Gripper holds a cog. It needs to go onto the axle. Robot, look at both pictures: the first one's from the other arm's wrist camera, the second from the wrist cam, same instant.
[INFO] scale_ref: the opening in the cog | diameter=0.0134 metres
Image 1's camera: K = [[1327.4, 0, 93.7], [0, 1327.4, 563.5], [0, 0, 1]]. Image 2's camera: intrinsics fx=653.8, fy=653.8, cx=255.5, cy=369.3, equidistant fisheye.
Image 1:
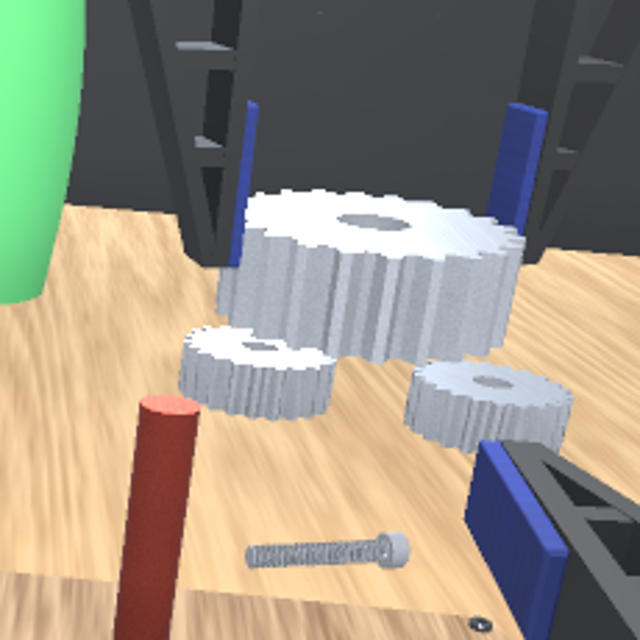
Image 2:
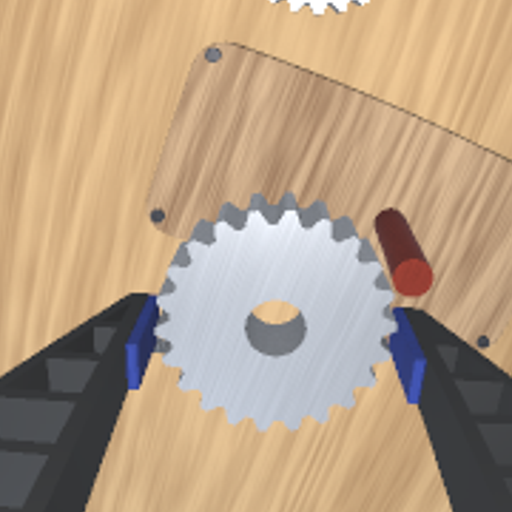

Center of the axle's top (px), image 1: [170, 404]
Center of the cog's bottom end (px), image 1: [357, 318]
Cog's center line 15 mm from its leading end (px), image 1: [370, 237]
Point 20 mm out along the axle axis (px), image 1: [184, 294]
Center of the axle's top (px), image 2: [413, 278]
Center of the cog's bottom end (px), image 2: [275, 298]
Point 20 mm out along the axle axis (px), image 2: [425, 309]
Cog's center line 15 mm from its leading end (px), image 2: [275, 323]
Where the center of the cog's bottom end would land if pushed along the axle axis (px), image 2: [278, 275]
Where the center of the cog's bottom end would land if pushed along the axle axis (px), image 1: [343, 400]
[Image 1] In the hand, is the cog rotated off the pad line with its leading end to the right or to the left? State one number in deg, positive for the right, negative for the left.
0
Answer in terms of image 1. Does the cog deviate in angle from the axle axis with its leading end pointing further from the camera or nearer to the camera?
Further
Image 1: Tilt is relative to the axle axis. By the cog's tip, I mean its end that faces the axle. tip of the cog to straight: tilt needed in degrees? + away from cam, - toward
-2°
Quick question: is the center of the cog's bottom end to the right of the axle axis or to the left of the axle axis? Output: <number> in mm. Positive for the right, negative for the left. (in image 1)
31.3
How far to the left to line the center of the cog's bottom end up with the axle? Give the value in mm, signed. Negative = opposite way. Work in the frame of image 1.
31.3
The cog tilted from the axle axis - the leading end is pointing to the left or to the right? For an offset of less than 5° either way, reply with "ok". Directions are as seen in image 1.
ok
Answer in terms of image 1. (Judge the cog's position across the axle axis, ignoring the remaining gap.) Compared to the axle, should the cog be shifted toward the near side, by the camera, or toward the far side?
Toward the near side, 17.6 mm.
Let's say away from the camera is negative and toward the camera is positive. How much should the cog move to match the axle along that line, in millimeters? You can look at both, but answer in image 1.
+17.6 mm
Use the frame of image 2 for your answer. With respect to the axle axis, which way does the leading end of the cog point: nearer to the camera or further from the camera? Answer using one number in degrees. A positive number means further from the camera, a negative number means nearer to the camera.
1
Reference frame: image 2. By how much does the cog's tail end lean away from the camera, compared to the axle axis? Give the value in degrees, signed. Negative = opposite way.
-1
